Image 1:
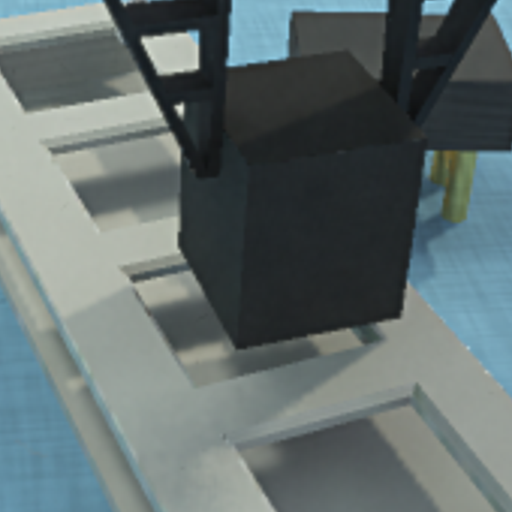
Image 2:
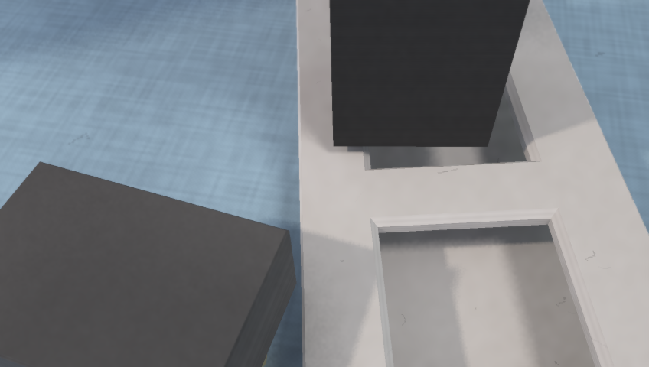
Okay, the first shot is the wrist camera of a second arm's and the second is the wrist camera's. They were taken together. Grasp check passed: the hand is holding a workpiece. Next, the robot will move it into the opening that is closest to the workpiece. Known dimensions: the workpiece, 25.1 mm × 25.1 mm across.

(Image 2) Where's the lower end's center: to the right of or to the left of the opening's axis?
left
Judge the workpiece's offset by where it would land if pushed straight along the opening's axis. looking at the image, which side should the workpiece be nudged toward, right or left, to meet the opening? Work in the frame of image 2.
right
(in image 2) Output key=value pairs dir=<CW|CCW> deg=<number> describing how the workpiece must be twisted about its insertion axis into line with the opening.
dir=CCW deg=4
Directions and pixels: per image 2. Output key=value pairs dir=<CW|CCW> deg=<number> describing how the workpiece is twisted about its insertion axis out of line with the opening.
dir=CW deg=4
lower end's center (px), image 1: [286, 281]
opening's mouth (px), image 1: [245, 302]
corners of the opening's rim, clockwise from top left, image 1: [127, 269], [287, 234], [371, 337], [197, 381]
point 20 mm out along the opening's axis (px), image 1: [253, 189]
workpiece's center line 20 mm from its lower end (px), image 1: [296, 167]
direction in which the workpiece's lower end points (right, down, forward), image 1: [-0.02, 0.84, 0.54]
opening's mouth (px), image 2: [439, 103]
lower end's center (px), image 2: [405, 93]
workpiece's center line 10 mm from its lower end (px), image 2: [410, 48]
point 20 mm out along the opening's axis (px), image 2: [455, 9]
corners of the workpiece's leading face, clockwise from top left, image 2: [335, 48], [468, 47], [487, 147], [333, 146]
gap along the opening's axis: 2 mm
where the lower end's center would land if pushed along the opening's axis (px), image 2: [404, 103]
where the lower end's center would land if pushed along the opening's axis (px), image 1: [284, 295]
